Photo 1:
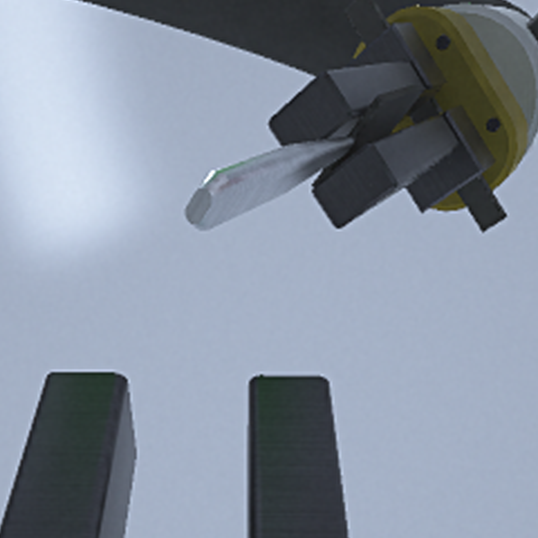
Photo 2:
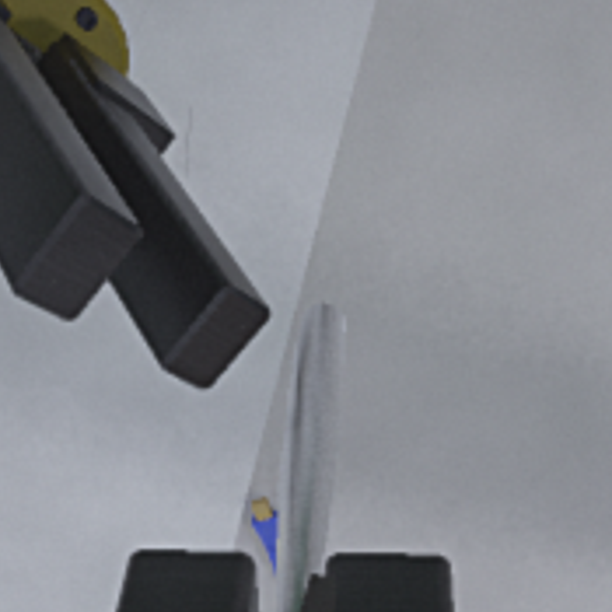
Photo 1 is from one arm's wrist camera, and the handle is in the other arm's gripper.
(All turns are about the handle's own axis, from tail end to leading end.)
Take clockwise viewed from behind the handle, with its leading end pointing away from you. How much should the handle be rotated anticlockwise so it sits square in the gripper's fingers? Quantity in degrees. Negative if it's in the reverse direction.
14

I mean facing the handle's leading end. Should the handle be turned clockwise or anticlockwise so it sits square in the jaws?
Clockwise

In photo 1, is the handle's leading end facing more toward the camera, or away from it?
Toward

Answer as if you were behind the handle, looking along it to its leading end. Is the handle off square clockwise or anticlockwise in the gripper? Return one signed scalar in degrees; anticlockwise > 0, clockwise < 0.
-14

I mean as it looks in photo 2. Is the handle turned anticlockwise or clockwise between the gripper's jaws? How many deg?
Clockwise, 14°
